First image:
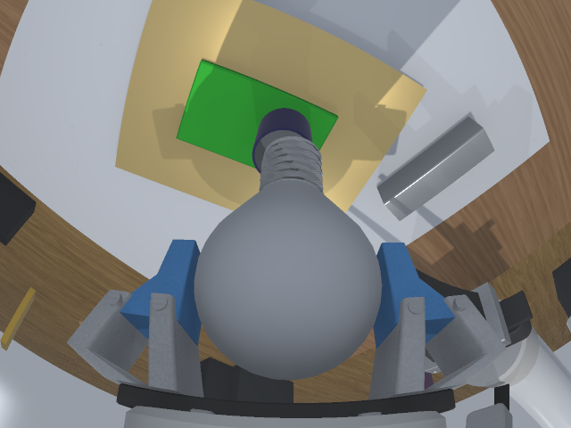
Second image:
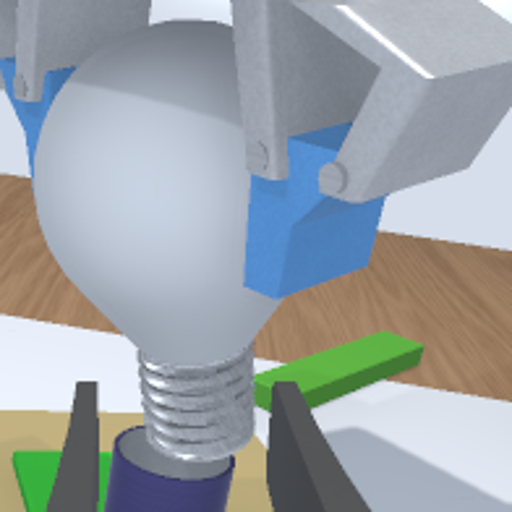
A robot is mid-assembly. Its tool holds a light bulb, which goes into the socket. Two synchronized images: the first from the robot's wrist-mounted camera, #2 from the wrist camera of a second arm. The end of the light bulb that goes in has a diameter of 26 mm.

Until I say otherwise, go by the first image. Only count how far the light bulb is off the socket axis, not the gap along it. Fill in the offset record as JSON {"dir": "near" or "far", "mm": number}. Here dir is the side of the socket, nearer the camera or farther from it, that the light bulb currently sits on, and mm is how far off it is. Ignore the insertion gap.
{"dir": "near", "mm": 3.0}

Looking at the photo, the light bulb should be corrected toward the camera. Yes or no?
No

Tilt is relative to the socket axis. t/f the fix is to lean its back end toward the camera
true

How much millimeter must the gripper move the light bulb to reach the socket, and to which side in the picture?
4.1 mm to the left
